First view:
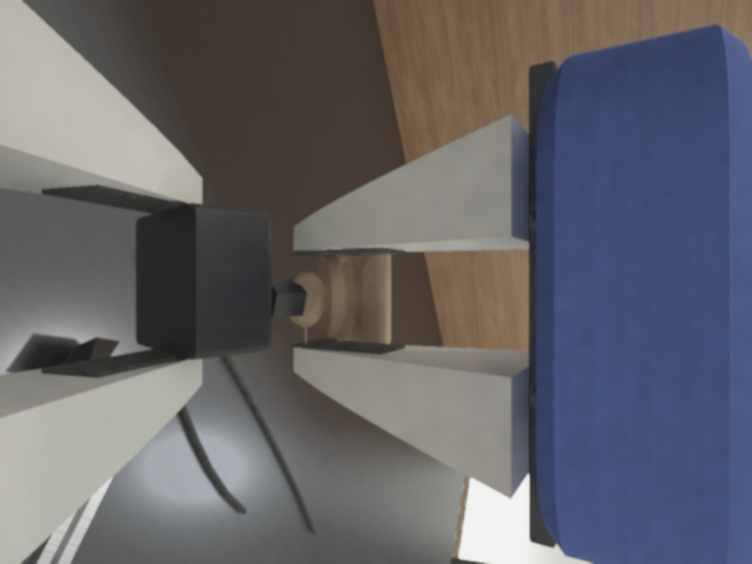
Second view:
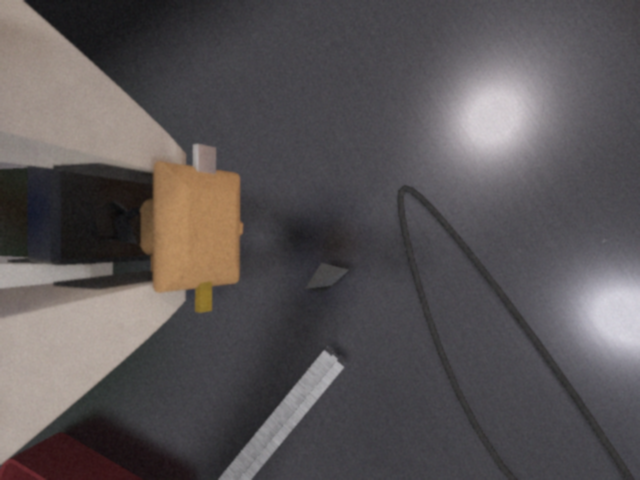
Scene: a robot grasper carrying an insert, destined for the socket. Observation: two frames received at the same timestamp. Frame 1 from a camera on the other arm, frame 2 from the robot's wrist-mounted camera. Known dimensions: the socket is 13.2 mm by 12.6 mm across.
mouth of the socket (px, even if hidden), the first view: (240, 295)
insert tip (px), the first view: (267, 299)
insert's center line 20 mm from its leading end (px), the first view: (323, 298)
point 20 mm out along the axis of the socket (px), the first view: (302, 294)
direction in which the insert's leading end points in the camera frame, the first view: [-0.72, 0.00, -0.69]
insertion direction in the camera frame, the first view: [-0.72, 0.00, -0.69]
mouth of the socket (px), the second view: (114, 222)
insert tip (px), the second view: (130, 226)
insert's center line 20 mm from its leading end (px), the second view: (167, 227)
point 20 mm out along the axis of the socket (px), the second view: (148, 222)
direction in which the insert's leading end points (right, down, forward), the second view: [-0.81, -0.02, 0.58]
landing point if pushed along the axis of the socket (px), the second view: (116, 226)
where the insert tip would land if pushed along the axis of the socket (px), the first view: (239, 300)

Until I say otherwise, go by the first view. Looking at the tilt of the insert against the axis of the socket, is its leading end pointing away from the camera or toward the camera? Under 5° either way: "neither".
neither

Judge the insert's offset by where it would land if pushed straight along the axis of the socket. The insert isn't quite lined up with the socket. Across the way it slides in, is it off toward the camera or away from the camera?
away

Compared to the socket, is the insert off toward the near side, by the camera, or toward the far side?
Toward the far side, 1 mm.
